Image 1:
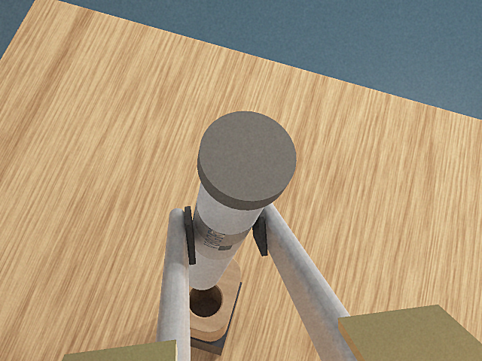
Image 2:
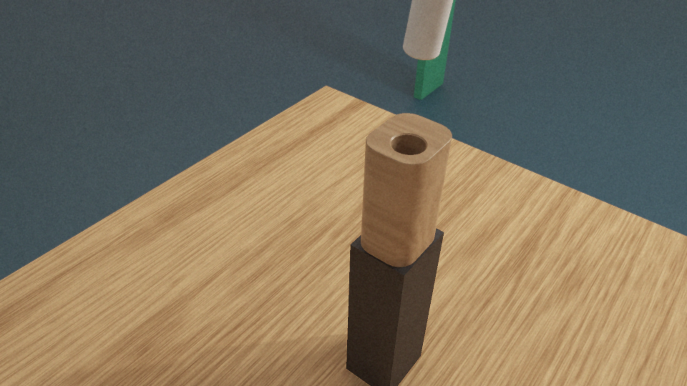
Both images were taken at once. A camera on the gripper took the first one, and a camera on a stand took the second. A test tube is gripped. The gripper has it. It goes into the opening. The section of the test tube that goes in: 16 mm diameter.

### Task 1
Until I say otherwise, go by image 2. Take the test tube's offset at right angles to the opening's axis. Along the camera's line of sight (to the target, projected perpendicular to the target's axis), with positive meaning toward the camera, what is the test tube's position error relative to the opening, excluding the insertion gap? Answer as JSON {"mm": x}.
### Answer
{"mm": -5.4}

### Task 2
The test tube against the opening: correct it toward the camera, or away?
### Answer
toward the camera

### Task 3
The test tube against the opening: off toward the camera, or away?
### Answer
away

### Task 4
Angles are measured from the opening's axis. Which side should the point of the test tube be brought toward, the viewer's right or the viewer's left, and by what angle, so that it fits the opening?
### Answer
The viewer's right, 6°

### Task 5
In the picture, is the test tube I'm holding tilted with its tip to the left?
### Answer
Yes

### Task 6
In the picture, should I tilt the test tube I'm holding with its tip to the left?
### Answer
No

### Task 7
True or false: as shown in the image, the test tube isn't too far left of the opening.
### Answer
True

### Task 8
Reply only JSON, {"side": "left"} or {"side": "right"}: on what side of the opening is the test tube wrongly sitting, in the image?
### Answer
{"side": "right"}

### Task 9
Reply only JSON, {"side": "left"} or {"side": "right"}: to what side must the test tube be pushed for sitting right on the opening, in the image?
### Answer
{"side": "left"}
